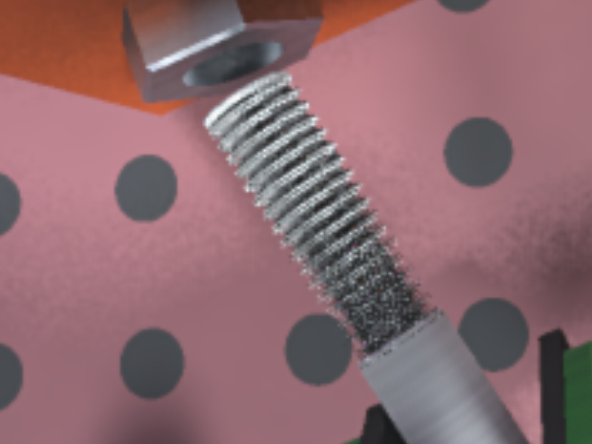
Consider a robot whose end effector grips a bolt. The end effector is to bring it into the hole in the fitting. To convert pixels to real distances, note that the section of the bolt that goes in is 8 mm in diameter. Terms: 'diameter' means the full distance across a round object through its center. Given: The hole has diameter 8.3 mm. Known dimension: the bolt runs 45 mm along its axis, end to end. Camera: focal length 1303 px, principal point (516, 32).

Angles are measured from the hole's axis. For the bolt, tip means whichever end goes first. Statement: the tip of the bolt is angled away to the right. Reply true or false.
false
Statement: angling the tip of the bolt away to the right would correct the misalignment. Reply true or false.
true
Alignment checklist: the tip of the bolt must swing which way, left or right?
right
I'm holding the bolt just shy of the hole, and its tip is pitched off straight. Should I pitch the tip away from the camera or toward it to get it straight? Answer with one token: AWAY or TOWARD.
AWAY
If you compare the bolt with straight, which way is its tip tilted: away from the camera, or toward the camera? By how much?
Toward the camera, 5 degrees
